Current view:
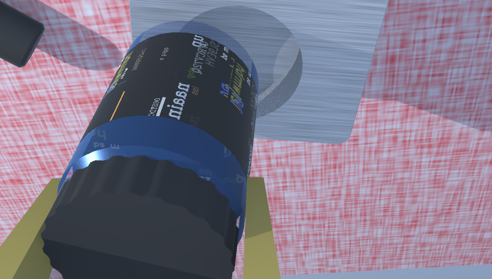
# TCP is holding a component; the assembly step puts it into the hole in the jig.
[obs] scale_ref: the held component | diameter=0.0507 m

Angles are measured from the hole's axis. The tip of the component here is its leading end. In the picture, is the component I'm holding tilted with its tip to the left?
No
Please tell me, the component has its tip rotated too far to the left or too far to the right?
Too far to the right.
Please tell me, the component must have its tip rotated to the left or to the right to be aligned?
To the left.
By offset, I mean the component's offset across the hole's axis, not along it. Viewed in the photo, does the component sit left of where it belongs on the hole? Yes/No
Yes
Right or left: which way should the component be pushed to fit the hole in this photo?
It should be pushed to the right.
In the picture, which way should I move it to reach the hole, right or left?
right
